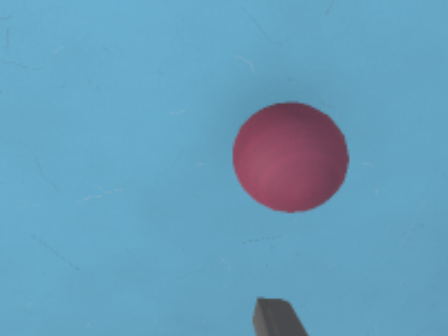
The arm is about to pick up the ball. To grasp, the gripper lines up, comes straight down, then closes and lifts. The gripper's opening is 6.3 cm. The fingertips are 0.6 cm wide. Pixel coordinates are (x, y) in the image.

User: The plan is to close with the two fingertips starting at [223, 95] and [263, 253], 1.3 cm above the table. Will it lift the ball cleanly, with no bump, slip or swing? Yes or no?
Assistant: No
